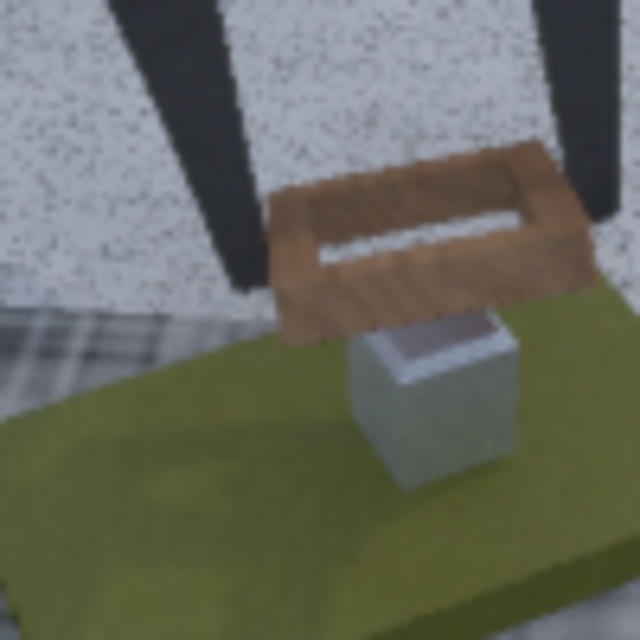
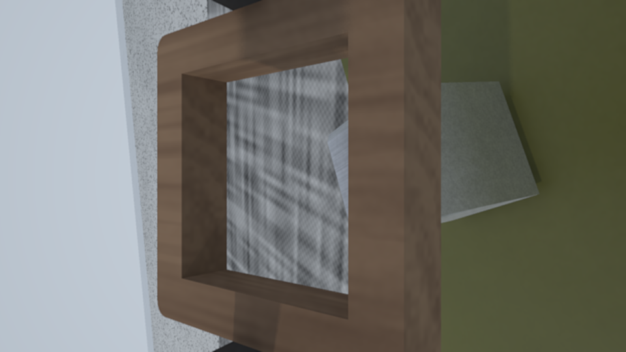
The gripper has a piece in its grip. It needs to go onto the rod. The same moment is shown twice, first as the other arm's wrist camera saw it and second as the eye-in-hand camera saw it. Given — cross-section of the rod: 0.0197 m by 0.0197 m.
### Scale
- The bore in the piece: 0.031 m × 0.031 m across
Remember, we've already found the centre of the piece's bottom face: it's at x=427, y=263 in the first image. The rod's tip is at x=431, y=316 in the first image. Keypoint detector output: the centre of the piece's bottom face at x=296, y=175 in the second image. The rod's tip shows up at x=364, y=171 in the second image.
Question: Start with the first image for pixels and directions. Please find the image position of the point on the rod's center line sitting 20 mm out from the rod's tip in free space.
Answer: x=430, y=212

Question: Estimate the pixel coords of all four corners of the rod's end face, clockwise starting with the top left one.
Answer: x=362, y=301, x=454, y=271, x=501, y=332, x=406, y=363

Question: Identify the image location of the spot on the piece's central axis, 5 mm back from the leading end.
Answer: x=421, y=231

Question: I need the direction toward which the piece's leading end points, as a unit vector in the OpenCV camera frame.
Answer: [0.19, 0.90, 0.40]

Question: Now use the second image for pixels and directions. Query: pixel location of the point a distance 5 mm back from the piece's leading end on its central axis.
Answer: x=271, y=175

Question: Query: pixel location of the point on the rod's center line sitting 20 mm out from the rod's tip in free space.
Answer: x=243, y=188

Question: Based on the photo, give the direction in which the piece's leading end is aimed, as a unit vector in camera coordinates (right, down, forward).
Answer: [0.65, 0.00, 0.76]

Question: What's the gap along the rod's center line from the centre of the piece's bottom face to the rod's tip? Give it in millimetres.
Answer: 11 mm

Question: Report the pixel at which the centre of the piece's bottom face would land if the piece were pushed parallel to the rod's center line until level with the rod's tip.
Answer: x=360, y=167

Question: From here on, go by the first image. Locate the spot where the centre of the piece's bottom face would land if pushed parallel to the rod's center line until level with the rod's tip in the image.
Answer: x=427, y=321

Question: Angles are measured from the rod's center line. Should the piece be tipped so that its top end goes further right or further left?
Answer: right

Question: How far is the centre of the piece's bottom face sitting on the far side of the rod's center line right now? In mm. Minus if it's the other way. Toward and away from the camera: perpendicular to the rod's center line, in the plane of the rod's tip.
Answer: -1

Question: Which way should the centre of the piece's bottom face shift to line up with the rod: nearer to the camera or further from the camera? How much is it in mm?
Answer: Further, 1 mm

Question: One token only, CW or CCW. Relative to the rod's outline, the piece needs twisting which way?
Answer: CCW

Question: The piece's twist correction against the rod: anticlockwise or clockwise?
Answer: The twist correction is anticlockwise.

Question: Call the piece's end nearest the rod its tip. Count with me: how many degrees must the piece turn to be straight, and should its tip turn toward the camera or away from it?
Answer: 19 degrees, away from the camera.

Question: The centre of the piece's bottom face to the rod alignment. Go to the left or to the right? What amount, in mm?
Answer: Right, 1 mm
